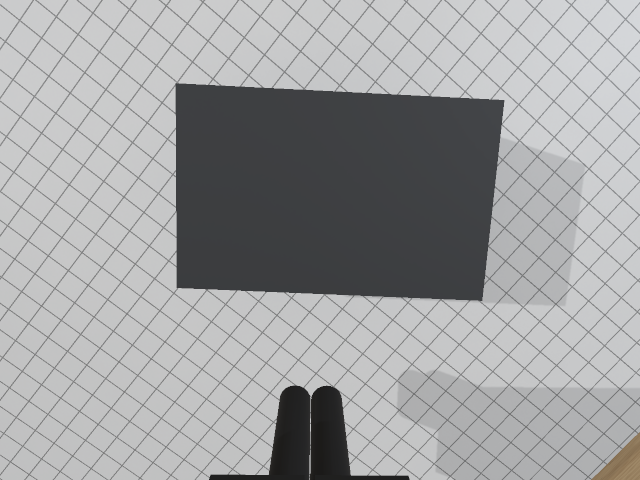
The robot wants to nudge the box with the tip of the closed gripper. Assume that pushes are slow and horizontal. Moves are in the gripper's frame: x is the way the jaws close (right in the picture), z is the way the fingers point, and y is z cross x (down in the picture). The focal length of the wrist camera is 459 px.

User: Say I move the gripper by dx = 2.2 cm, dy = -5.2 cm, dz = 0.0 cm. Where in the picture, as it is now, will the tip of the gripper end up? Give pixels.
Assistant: [391, 247]

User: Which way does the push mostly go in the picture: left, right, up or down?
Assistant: up

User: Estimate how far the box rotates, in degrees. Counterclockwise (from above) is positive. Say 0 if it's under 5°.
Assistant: 21

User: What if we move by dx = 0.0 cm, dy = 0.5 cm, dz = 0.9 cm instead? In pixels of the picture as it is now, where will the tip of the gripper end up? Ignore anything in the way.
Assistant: [310, 416]

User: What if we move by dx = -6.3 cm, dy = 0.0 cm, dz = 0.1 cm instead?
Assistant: [102, 412]

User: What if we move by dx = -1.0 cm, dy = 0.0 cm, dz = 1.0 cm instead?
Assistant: [279, 398]

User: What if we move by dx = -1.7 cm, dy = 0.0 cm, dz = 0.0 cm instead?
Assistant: [253, 415]

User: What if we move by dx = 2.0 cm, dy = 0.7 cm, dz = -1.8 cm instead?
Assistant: [385, 478]
